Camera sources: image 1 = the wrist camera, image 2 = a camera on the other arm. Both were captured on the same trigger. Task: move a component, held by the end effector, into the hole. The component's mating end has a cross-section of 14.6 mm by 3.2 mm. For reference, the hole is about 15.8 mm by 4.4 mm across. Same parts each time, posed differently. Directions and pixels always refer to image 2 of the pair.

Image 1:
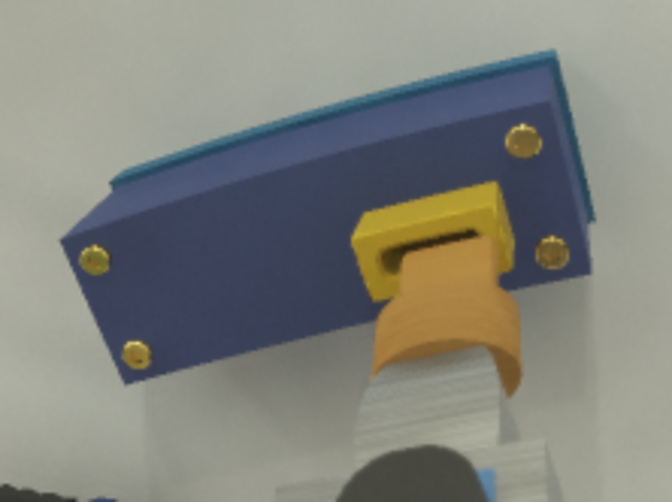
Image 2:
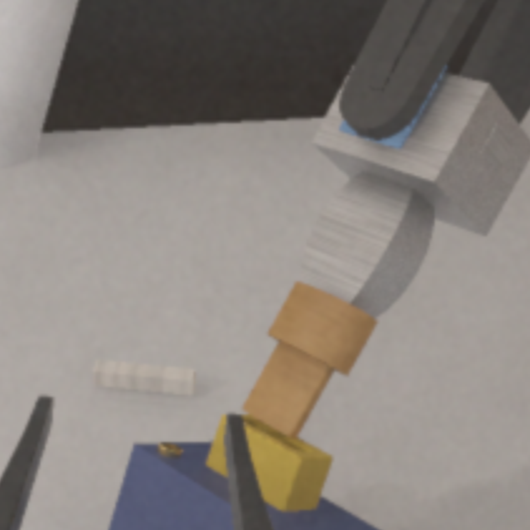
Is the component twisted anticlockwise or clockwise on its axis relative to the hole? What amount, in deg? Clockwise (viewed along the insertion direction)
0.0°
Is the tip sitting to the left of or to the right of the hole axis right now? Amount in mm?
2 mm left
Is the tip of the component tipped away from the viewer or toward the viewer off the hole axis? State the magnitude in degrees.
13.0° toward
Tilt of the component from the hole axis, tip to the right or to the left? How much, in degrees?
10.7° left
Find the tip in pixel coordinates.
(267, 424)
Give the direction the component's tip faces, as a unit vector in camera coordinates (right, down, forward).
[-0.48, 0.88, 0.06]

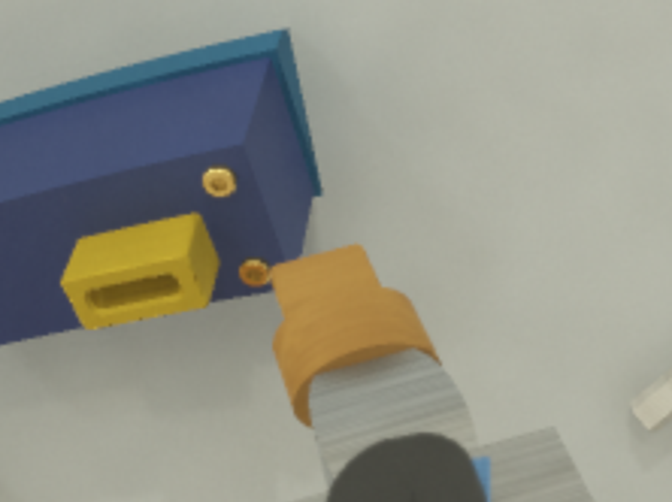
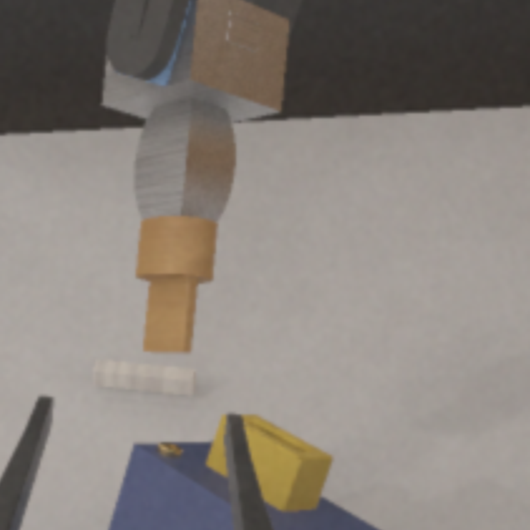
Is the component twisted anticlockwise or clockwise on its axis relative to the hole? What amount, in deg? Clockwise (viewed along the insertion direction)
7.0° clockwise
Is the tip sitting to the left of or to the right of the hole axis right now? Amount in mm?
28 mm left
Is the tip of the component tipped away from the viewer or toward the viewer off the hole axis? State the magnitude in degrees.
15.3° toward
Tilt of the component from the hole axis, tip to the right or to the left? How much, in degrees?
12.0° right
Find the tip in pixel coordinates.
(166, 352)
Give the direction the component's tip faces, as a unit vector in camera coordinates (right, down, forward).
[-0.10, 0.99, -0.03]

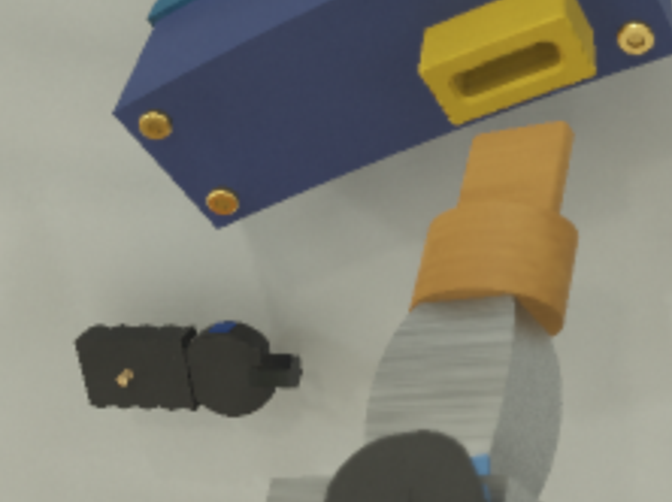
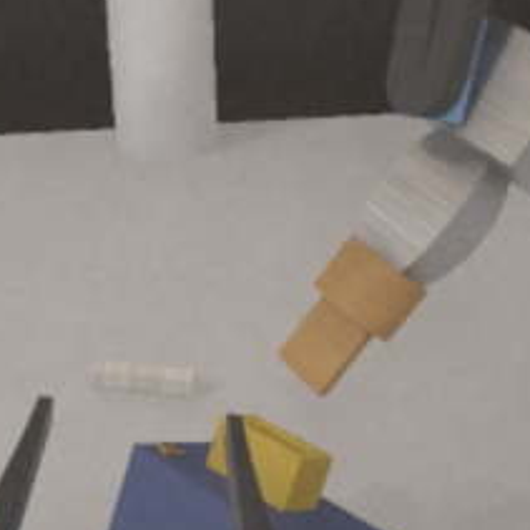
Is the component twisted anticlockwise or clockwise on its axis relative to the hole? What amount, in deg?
0.2° clockwise
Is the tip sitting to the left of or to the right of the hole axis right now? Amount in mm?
1 mm right
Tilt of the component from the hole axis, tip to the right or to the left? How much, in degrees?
19.4° left
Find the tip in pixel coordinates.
(299, 375)
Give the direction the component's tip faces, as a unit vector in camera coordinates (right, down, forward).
[-0.57, 0.78, 0.27]

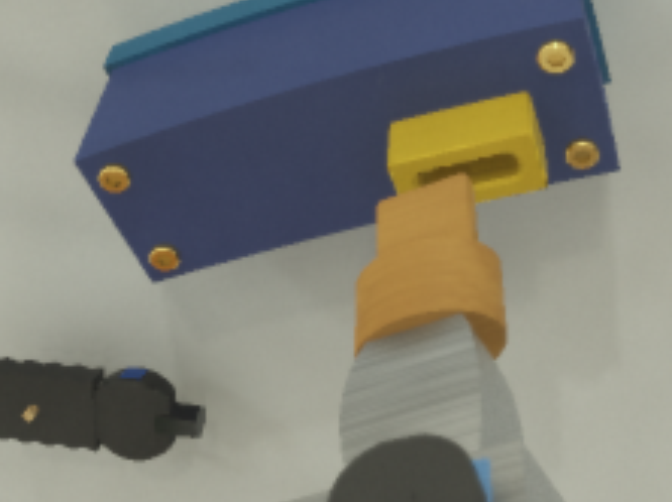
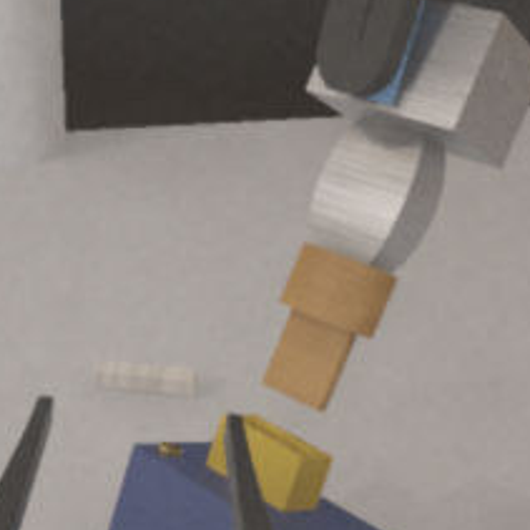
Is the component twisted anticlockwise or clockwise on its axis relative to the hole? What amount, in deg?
7.5° anticlockwise
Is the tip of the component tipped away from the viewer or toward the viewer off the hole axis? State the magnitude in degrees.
6.2° toward
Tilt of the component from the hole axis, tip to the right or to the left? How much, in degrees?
4.2° left
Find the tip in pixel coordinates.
(292, 397)
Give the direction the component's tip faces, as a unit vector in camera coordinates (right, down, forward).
[-0.36, 0.92, 0.16]

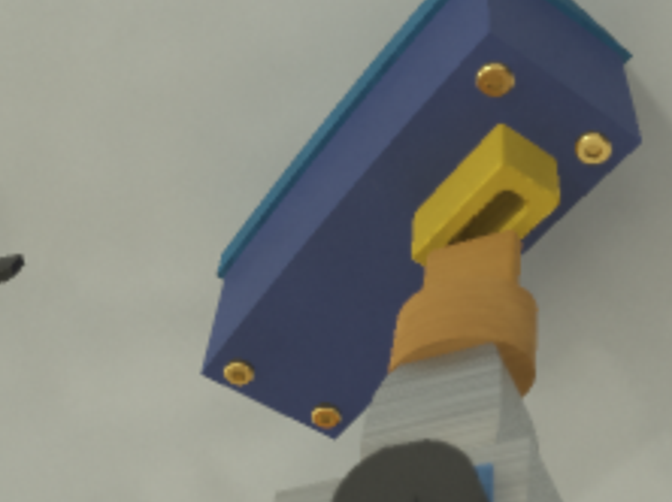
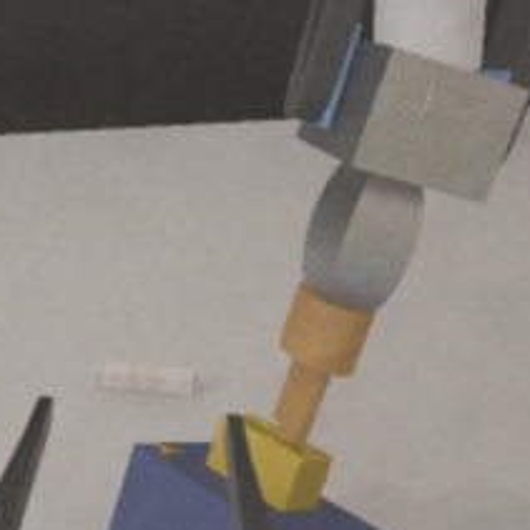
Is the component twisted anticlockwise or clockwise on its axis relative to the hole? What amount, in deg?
30.3° clockwise
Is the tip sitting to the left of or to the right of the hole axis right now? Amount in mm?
2 mm right
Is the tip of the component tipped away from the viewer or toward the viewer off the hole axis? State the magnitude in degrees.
3.8° away
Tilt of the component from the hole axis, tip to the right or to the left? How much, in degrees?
1.7° left
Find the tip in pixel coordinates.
(288, 430)
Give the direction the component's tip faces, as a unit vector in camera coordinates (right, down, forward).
[-0.28, 0.90, 0.32]

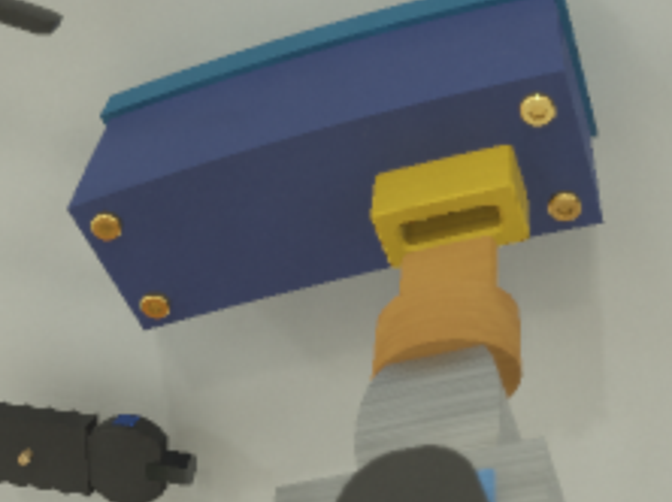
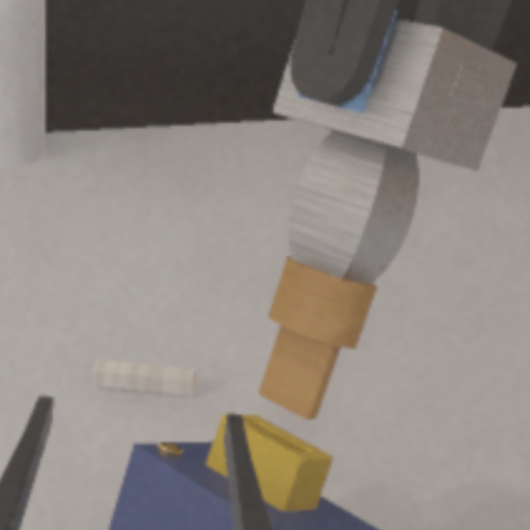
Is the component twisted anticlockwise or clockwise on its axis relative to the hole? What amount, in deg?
0.0°
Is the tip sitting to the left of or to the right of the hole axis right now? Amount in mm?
0 mm
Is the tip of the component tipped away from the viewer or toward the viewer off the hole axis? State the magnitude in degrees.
0.0°
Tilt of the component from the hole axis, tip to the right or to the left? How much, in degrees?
0.0°
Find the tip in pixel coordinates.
(286, 406)
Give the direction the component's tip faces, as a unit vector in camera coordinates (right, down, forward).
[-0.27, 0.93, 0.25]
